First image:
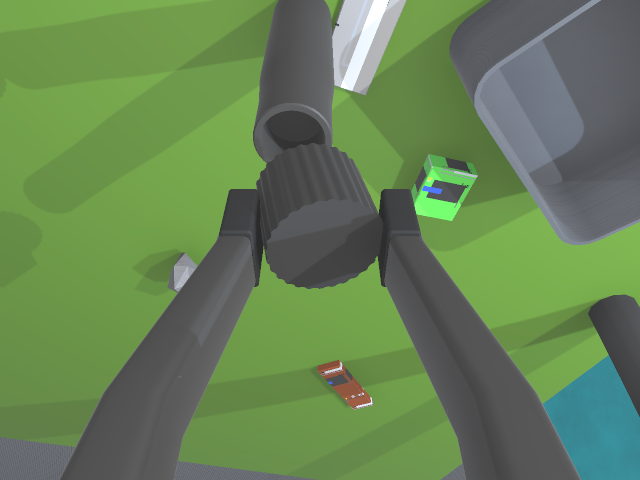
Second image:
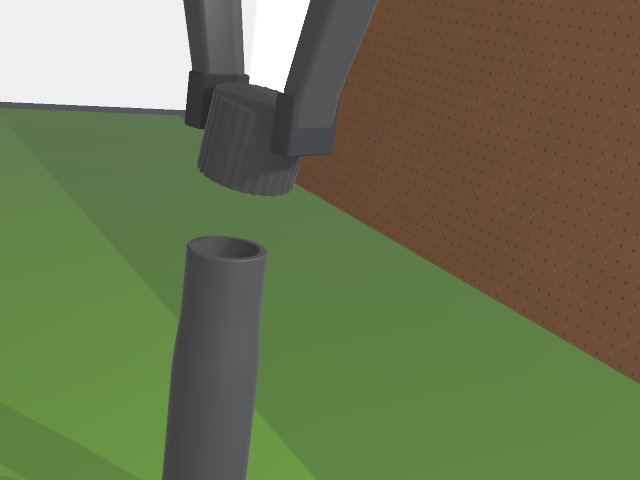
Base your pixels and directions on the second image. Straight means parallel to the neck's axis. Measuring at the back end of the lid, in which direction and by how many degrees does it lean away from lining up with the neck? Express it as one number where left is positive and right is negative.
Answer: -7.9°
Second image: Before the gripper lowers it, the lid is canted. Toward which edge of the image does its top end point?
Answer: Right
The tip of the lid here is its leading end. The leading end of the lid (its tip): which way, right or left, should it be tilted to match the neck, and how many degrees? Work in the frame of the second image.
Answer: Right, 7.9°
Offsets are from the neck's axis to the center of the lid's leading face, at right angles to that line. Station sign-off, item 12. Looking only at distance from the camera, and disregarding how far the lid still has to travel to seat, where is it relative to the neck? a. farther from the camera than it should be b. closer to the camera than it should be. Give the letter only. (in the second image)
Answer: b
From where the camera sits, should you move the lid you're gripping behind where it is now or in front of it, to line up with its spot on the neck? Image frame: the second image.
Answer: Behind
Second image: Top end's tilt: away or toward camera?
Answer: toward
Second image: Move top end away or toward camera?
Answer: away
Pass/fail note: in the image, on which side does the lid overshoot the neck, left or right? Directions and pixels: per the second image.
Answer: Right
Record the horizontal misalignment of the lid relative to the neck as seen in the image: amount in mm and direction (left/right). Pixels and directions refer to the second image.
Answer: 3.7 mm right
